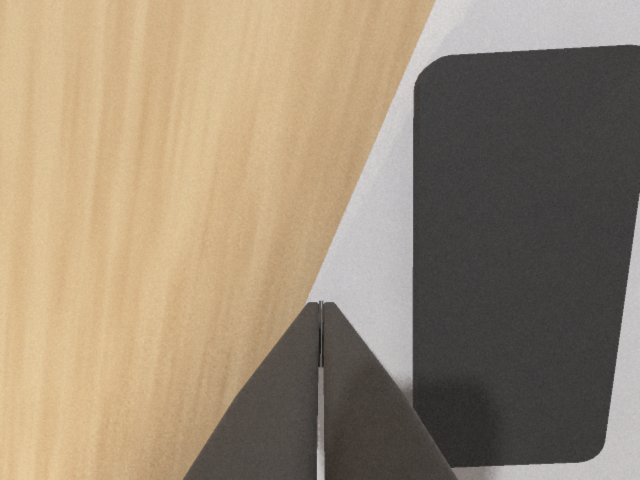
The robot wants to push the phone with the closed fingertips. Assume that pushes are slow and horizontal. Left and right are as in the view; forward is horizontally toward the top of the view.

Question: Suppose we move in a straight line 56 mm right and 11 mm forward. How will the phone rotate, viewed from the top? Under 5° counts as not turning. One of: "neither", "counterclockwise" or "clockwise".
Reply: neither
